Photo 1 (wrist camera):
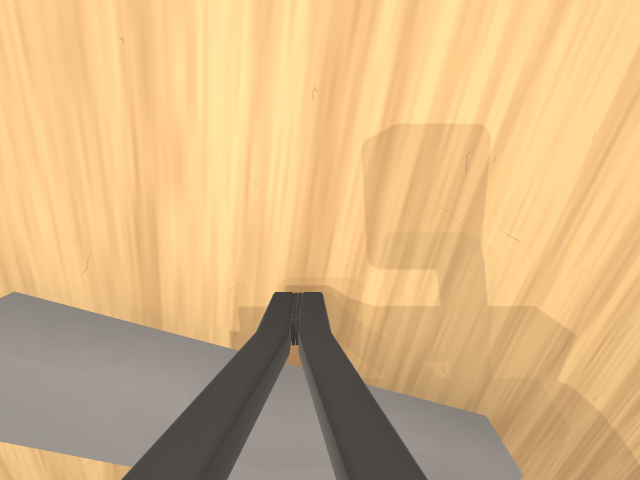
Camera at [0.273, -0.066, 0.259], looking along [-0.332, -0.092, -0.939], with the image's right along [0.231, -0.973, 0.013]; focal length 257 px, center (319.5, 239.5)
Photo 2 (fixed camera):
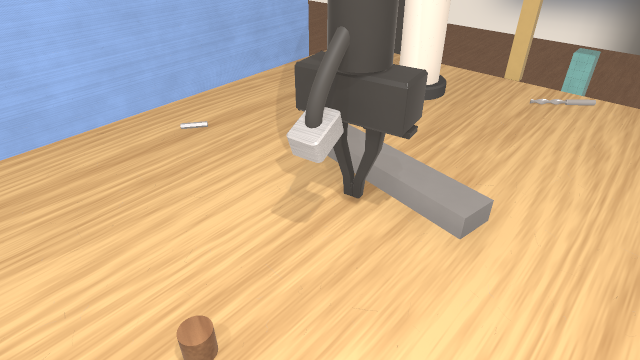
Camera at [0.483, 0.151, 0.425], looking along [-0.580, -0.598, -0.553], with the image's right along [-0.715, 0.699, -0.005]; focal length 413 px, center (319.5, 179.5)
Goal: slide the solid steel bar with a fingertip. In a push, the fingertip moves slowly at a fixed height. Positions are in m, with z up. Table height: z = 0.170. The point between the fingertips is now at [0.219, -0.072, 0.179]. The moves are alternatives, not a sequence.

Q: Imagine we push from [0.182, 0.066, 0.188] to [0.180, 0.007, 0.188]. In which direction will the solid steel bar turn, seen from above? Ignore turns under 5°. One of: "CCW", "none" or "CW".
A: none

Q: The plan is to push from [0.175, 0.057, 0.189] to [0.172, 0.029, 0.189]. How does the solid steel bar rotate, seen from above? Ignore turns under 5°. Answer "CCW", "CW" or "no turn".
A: no turn

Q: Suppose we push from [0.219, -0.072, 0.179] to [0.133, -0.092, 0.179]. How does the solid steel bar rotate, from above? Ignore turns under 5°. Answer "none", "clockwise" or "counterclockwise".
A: clockwise

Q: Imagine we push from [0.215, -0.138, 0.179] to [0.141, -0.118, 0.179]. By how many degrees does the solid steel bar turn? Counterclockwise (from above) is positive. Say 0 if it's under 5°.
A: -19

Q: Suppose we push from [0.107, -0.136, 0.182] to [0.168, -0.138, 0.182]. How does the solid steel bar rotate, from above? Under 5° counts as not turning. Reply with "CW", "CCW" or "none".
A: CCW

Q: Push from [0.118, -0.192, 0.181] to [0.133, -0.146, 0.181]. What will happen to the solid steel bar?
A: It slides along with almost no turn.
